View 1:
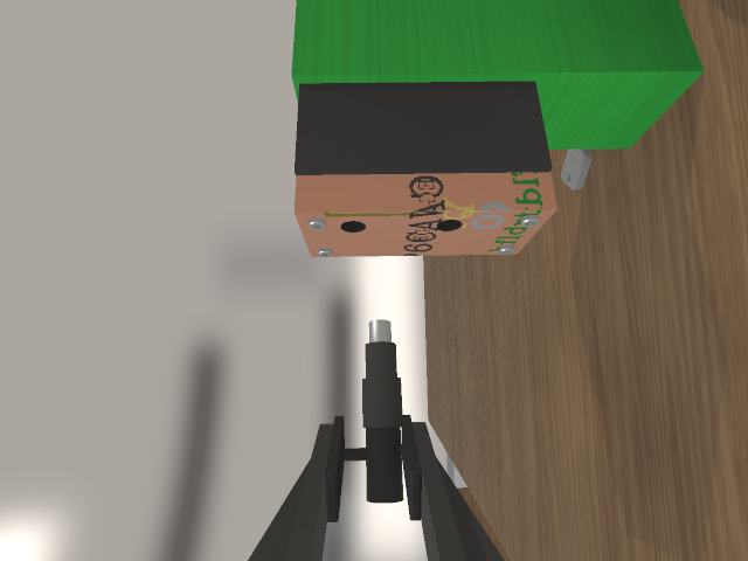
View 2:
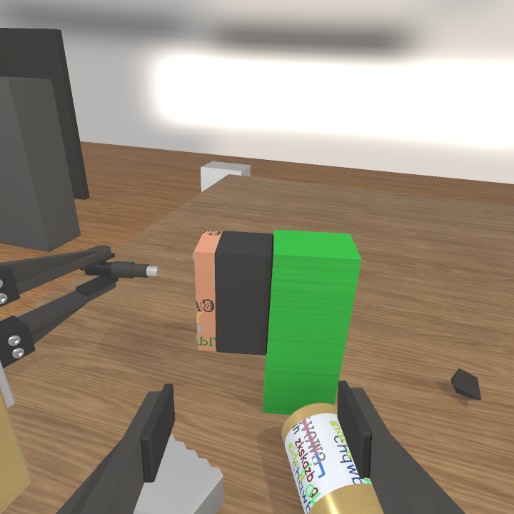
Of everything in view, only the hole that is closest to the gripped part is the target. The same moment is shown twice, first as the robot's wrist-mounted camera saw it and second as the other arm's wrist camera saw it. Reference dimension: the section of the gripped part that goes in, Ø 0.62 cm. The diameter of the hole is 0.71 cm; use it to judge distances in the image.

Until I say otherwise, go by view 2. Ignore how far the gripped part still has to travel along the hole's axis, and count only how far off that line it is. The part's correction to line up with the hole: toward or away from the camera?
Toward

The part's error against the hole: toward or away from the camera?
Away

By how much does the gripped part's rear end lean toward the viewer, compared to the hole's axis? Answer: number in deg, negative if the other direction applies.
1

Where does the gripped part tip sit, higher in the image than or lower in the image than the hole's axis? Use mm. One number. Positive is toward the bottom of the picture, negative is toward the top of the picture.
3

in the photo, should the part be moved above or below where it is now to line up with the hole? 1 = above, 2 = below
1
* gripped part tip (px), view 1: (379, 322)
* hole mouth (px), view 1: (353, 227)
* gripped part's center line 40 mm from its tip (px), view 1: (384, 478)
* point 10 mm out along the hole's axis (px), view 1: (353, 258)
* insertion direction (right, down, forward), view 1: [-0.02, -0.95, 0.33]
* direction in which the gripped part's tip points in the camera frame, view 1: [-0.02, -0.94, 0.34]
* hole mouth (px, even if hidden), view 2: (197, 268)
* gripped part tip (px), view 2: (157, 271)
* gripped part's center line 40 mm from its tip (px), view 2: (95, 268)
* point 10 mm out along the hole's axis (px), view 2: (181, 267)
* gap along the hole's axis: 27 mm
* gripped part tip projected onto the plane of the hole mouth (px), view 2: (200, 273)
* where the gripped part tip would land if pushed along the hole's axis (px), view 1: (378, 235)
